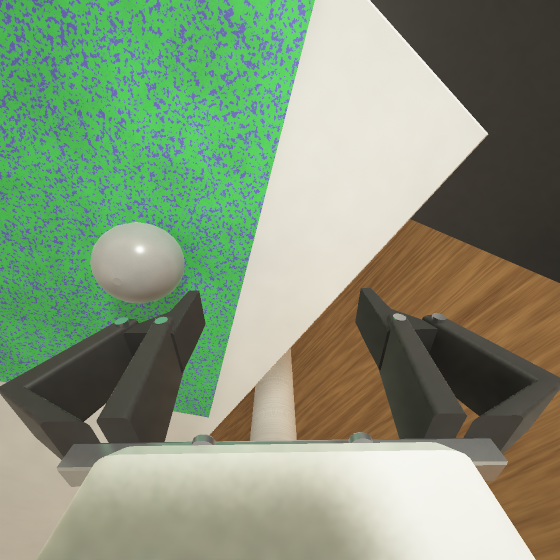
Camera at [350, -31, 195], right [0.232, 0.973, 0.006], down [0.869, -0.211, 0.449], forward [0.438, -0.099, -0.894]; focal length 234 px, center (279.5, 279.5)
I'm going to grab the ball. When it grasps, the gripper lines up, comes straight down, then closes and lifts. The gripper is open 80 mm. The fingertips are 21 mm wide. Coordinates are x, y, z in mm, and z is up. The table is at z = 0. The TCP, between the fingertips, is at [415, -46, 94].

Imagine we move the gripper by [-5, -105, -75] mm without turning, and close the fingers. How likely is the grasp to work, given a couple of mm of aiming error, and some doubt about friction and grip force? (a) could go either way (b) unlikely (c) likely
c

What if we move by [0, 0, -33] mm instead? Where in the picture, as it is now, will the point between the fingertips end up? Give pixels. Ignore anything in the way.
[279, 278]

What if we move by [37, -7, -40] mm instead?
[281, 320]

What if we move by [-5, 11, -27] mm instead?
[296, 272]

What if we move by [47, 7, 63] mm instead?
[329, 506]

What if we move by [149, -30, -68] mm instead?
[284, 391]

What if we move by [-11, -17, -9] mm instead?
[245, 287]

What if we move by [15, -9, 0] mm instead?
[270, 332]

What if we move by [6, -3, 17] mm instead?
[277, 338]
